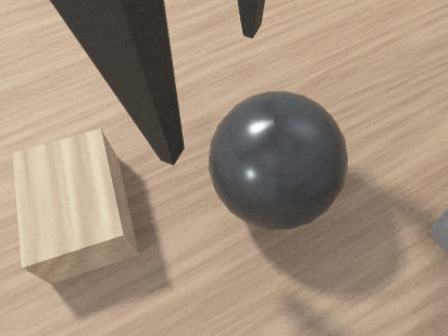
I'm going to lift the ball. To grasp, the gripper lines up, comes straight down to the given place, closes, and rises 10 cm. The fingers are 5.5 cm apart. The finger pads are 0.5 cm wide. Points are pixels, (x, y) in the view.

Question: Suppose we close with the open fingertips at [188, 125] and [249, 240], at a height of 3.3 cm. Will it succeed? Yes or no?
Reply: No
